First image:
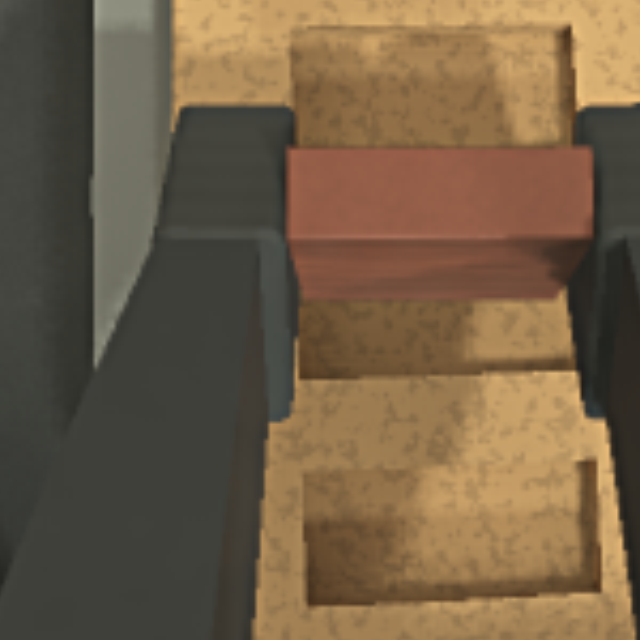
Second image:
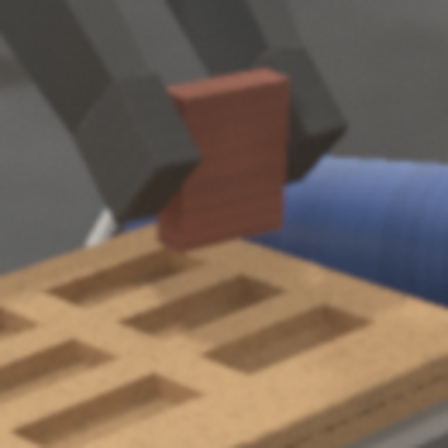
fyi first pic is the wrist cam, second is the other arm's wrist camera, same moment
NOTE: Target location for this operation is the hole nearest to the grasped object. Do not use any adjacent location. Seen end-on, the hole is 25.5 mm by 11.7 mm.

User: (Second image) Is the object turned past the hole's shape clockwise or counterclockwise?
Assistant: clockwise

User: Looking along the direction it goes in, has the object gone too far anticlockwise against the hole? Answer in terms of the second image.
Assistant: No

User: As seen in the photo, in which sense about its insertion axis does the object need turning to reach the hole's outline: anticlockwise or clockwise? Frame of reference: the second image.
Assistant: anticlockwise

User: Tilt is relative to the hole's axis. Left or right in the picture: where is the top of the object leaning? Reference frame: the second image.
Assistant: Right

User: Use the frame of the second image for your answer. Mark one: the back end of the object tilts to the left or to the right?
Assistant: right

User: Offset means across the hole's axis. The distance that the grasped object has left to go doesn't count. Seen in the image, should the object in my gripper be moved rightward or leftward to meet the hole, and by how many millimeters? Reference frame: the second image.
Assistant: Leftward, 3 mm

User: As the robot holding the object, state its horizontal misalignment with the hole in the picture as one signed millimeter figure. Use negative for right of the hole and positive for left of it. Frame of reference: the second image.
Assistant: -3 mm
